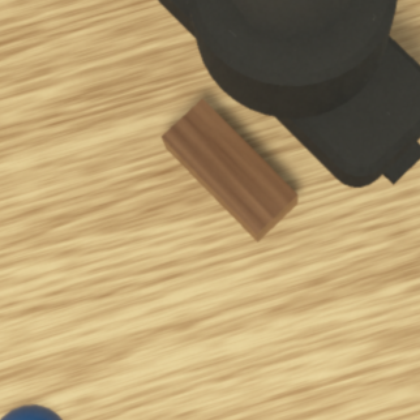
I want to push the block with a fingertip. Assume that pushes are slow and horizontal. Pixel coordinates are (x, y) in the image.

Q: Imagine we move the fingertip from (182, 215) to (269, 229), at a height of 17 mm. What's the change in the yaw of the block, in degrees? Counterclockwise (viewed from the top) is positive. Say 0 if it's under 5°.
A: 23
